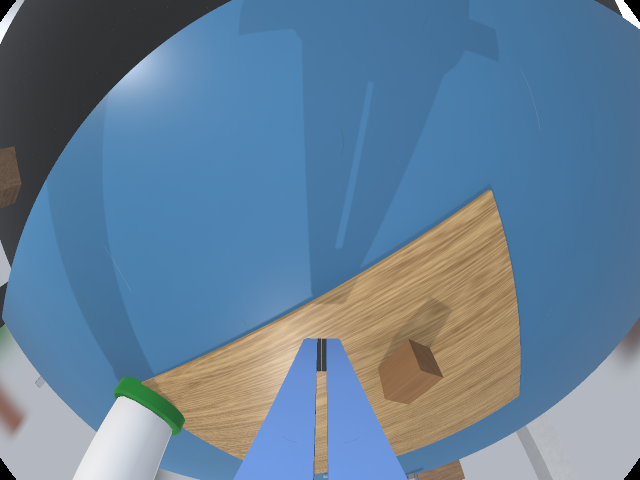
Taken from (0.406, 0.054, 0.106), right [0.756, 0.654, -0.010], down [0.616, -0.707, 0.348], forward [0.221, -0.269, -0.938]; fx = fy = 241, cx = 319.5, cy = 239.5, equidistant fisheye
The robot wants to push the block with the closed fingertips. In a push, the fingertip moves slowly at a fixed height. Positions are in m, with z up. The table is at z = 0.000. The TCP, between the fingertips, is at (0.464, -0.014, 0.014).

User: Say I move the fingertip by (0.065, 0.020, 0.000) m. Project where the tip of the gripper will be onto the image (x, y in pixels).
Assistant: (421, 366)

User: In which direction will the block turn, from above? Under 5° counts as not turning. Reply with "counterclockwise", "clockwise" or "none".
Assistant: clockwise

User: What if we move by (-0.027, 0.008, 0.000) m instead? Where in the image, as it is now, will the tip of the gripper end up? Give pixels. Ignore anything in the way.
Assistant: (290, 304)

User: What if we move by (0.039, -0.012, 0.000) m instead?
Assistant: (356, 379)

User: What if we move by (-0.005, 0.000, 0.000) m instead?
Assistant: (314, 336)
